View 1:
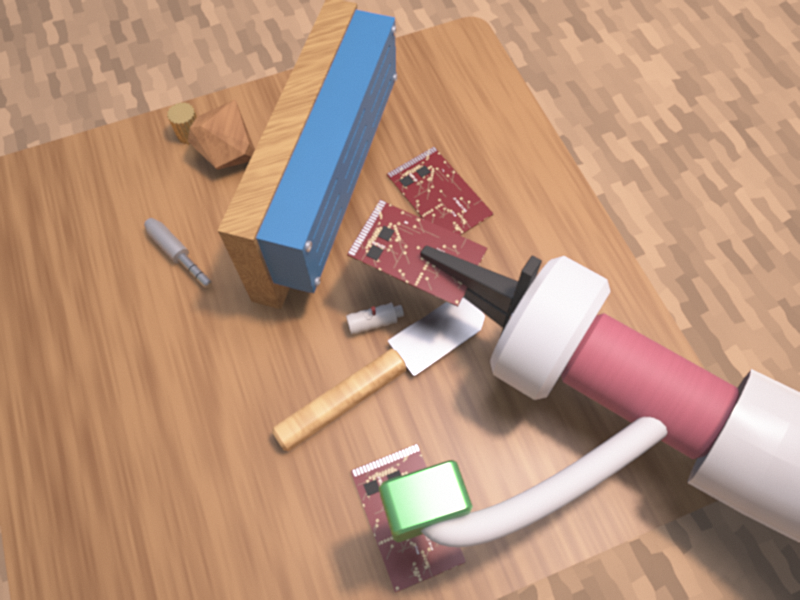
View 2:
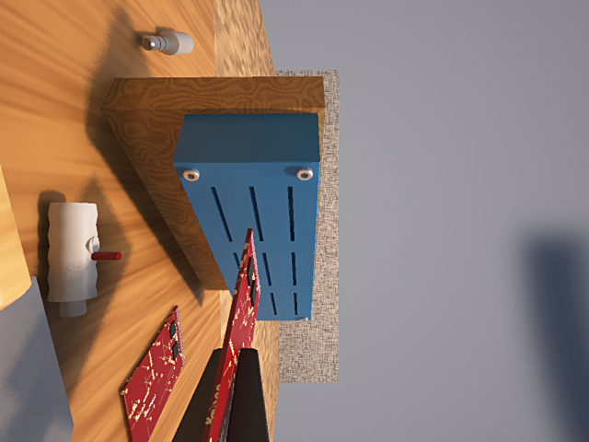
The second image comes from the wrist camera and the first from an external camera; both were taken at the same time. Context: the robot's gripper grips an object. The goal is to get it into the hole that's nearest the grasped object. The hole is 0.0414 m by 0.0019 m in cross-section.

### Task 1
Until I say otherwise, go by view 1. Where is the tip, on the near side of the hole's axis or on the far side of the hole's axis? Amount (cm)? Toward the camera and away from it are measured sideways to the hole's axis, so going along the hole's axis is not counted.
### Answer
Far side, 0.09 cm
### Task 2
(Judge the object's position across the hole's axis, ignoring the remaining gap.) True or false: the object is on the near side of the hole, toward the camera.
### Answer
False
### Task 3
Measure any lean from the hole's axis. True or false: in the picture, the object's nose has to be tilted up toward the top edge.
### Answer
False
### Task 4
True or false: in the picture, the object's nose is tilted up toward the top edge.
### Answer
True
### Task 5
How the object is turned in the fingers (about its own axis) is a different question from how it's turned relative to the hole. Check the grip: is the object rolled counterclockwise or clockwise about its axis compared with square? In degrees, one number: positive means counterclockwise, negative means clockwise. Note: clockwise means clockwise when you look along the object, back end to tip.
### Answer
-0.3
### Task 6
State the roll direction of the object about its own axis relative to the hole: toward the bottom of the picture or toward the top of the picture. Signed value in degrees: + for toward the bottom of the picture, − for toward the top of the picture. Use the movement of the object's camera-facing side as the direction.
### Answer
-0.5
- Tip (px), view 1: [363, 227]
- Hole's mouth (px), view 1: [328, 222]
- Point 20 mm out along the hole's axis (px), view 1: [361, 230]
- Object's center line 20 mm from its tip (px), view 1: [394, 241]
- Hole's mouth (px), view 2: [256, 217]
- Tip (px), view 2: [254, 262]
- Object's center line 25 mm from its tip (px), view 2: [244, 318]
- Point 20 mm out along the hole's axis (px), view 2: [253, 258]
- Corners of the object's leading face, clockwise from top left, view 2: [247, 228], [252, 228], [260, 290], [256, 290]
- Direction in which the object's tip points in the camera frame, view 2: [0.06, -0.72, 0.69]
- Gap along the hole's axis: 2.06 cm
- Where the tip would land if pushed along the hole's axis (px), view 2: [258, 220]
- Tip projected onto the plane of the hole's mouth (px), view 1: [329, 218]
